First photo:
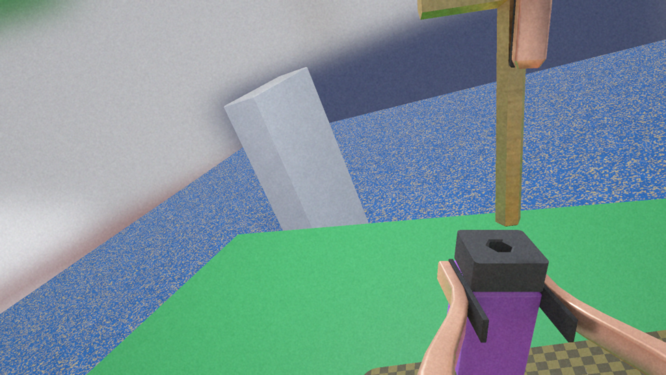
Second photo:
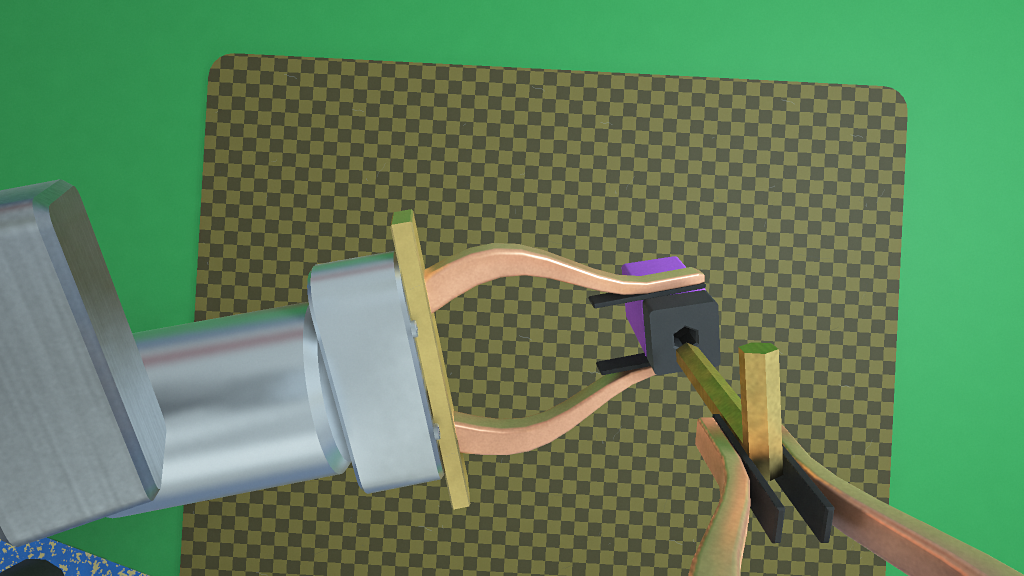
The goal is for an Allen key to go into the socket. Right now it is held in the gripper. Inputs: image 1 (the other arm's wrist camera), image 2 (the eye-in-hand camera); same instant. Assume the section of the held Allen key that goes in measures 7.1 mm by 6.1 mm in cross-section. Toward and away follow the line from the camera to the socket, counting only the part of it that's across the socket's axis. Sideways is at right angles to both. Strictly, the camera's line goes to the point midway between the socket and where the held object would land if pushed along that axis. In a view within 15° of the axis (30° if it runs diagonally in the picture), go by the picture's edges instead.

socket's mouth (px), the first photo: (500, 245)
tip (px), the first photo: (507, 221)
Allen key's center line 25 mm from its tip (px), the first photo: (509, 138)
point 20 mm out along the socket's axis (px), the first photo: (510, 183)
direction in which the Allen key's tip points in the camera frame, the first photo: [0.14, 0.90, 0.41]
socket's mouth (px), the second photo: (685, 339)
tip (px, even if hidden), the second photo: (686, 354)
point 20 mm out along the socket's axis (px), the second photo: (706, 371)
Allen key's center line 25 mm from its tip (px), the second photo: (711, 386)
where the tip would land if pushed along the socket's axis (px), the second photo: (678, 340)
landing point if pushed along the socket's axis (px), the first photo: (503, 249)
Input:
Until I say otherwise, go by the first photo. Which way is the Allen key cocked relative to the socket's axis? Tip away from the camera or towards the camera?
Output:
away
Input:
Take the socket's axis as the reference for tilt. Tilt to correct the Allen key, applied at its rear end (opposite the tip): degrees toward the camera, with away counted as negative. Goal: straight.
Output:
-5°
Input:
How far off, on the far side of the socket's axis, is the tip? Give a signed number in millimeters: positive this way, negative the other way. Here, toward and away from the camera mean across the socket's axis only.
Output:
-2.0
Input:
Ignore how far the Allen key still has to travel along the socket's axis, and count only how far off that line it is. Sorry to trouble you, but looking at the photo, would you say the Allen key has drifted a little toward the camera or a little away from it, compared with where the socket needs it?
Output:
toward
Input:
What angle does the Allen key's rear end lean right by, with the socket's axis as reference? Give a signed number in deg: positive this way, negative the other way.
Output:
-7
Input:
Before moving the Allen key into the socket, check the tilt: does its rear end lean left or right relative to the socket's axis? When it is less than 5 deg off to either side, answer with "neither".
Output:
left
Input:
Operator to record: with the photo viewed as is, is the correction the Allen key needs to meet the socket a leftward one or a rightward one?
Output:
Leftward
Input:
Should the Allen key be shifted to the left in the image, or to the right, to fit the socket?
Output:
It should be shifted to the left.
